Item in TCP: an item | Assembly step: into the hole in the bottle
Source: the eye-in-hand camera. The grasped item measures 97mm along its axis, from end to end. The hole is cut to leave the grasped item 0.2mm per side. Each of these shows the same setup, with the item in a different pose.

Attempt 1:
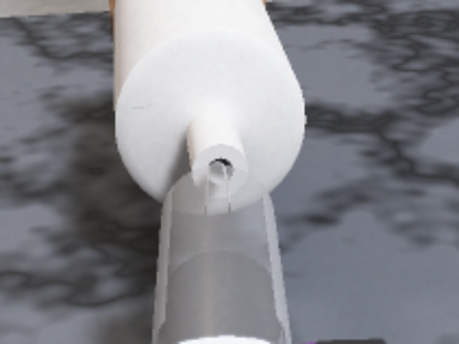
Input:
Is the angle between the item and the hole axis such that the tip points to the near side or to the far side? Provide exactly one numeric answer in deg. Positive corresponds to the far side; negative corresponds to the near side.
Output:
+1
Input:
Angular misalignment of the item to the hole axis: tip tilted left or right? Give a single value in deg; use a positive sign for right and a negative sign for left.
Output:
+4
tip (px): [216, 170]
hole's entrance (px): [220, 171]
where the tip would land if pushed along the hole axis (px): [215, 165]

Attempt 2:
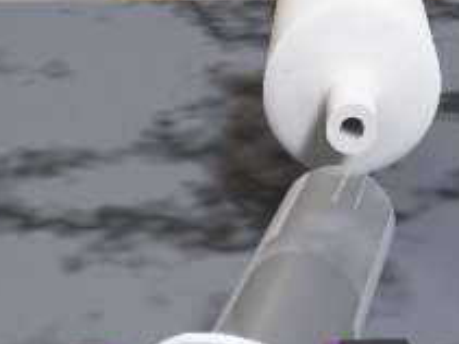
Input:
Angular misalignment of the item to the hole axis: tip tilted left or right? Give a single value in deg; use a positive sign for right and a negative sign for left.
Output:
+11
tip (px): [358, 172]
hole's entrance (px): [352, 129]
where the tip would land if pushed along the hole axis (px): [355, 117]

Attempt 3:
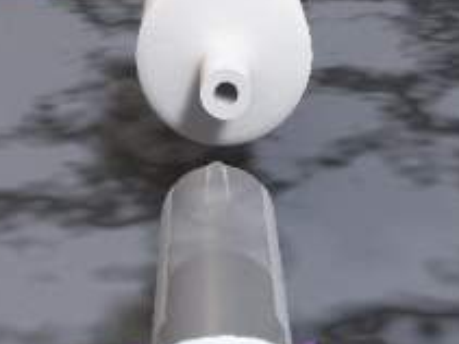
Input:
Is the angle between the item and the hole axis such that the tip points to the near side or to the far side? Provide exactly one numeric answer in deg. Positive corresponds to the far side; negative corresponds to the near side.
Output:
0
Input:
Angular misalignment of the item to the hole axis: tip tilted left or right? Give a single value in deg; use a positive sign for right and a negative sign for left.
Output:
0
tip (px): [216, 170]
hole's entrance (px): [225, 94]
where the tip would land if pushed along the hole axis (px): [215, 114]
